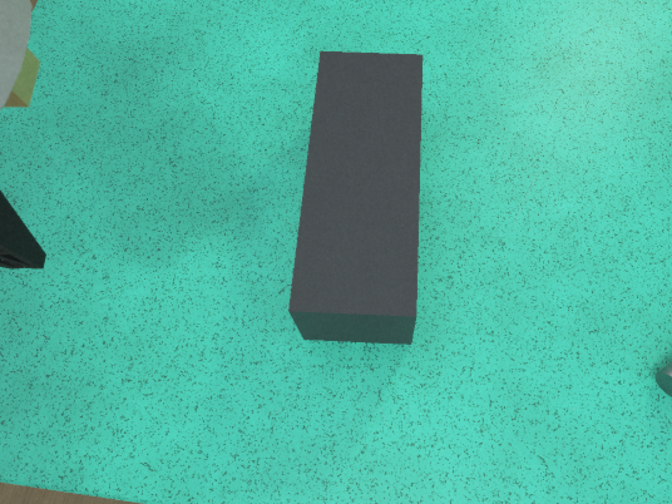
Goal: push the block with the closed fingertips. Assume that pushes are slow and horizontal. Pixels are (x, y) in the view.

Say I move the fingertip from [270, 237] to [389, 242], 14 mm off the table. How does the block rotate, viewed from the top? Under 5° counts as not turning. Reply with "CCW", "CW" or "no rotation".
CCW

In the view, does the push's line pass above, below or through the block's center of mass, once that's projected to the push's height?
Below it

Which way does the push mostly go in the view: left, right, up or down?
right
